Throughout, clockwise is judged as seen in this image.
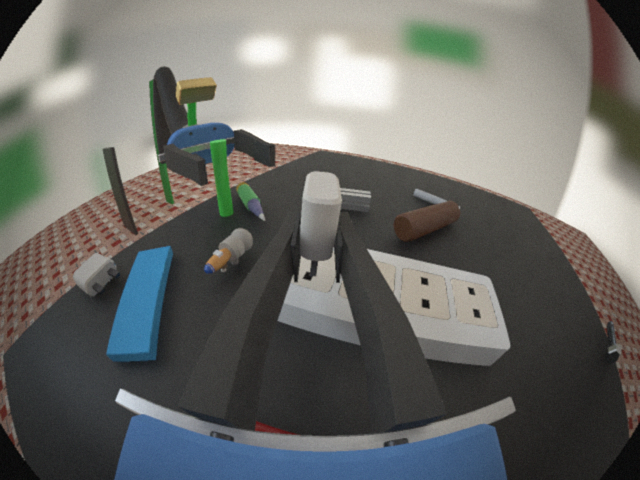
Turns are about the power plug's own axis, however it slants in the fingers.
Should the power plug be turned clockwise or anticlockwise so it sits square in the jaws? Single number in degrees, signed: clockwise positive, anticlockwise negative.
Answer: 0
